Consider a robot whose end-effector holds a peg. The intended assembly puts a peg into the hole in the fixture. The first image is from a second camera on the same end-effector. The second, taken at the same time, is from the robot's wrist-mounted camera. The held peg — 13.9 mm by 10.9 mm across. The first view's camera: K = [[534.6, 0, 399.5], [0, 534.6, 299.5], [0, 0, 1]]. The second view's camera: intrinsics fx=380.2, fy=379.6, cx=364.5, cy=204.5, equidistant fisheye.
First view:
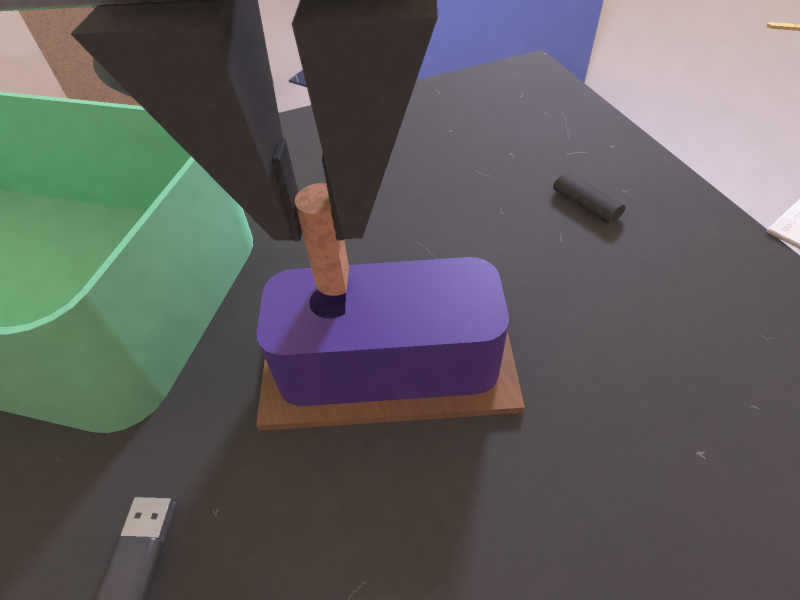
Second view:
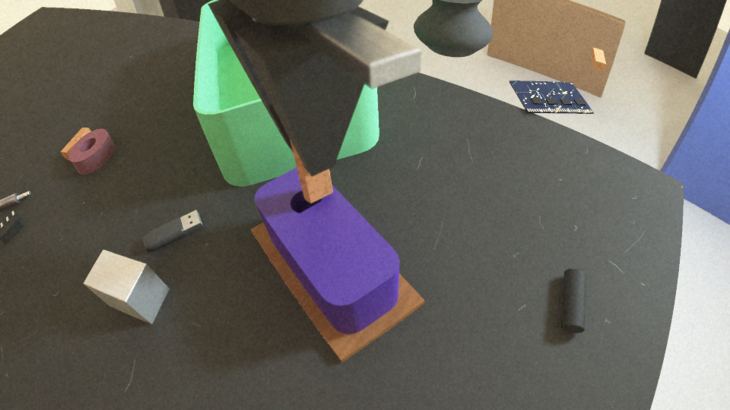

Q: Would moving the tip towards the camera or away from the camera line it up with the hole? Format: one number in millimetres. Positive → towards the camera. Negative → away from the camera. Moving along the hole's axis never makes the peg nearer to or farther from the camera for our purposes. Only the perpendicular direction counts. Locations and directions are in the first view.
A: 6.1

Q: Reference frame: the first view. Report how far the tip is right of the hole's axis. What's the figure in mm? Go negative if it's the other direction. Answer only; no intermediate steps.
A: 2.7

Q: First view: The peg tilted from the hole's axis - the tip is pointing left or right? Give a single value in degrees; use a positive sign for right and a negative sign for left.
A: 0.2
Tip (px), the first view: (335, 279)
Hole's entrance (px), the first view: (332, 300)
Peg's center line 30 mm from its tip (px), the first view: (321, 210)
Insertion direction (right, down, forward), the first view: [0.04, 0.64, 0.77]
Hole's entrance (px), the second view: (305, 201)
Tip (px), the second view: (318, 192)
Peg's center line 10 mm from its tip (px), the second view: (315, 177)
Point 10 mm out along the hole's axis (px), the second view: (302, 187)
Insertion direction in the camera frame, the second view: [0.06, 0.64, 0.76]
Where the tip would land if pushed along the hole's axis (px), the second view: (319, 196)
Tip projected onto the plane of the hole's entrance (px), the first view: (337, 285)

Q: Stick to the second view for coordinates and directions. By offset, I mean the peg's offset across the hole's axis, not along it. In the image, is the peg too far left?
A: No

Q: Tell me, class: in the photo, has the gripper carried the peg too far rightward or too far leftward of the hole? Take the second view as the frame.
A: It has carried it too far rightward.
